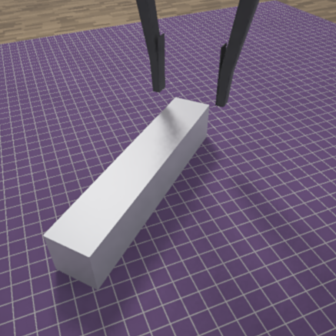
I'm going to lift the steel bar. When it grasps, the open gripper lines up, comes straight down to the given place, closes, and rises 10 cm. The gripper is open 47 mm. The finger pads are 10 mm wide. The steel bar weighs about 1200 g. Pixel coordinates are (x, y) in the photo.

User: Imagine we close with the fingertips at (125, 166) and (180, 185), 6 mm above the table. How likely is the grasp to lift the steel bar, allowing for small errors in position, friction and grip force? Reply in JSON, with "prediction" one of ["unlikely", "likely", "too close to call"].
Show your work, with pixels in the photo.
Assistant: Way in: clear.
The fingers overlap it by 25 mm from their tips.
Width at the pads: 30 mm
Once gripped, the pads press on it head-on.
Weight: about 1200 g
Center of mass: (144, 173), 10 mm horizontally from the middle of where it's gripped
The pads can hold that.
Answer: {"prediction": "likely"}
